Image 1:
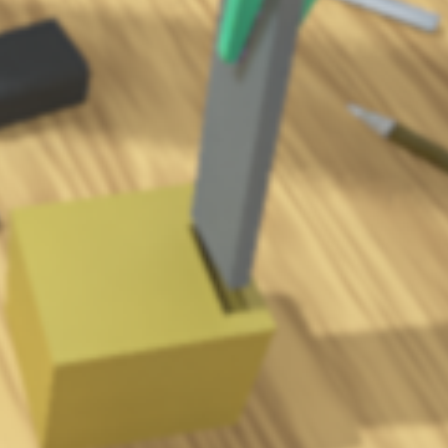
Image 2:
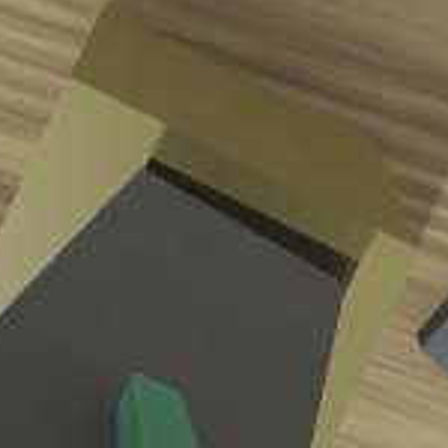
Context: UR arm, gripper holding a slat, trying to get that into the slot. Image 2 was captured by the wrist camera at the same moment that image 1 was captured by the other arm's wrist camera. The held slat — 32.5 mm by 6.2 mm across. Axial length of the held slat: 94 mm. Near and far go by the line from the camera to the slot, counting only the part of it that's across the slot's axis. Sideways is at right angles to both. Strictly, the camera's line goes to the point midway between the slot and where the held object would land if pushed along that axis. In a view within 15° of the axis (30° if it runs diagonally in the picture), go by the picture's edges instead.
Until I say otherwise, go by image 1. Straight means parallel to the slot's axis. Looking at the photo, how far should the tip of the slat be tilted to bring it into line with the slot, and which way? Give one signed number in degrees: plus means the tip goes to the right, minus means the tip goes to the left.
-6°
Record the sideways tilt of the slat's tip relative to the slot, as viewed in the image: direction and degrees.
Right, 6°
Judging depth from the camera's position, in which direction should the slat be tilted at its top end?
Toward the camera's position
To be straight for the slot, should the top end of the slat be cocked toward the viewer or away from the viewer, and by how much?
Toward the viewer, 9°
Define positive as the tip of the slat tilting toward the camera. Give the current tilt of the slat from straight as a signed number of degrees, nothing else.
9
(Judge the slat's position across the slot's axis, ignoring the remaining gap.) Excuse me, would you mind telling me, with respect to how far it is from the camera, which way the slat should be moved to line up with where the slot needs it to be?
Nearer the camera
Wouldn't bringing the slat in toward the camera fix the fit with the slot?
Yes
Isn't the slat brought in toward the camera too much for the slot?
No
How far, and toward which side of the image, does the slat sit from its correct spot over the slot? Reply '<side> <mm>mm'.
left 1.1mm
